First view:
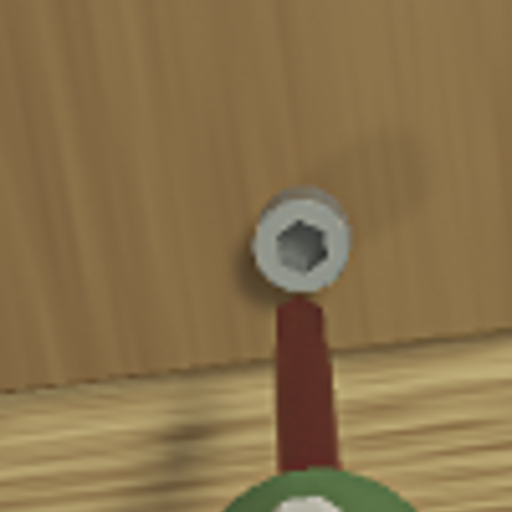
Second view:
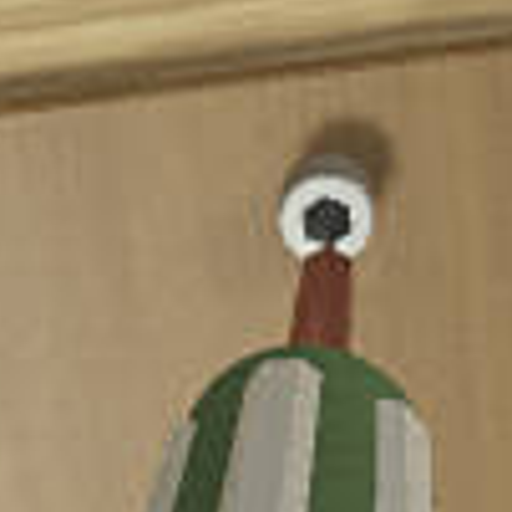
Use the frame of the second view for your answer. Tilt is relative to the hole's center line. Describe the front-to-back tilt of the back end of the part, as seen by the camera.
Leaning toward the camera
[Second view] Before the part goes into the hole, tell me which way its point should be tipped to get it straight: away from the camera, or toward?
Toward
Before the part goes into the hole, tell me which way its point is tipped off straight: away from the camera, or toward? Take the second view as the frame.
Away
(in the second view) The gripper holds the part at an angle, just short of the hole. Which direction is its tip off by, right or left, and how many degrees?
Right, 3 degrees
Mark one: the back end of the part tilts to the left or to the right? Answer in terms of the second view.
left
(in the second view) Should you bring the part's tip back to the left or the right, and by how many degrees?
The left, 3°
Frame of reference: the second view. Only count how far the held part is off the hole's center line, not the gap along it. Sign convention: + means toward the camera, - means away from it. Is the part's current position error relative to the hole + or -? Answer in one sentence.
The error is +.
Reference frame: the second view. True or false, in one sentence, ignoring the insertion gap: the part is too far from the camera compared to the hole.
False, it is not too far from the camera.
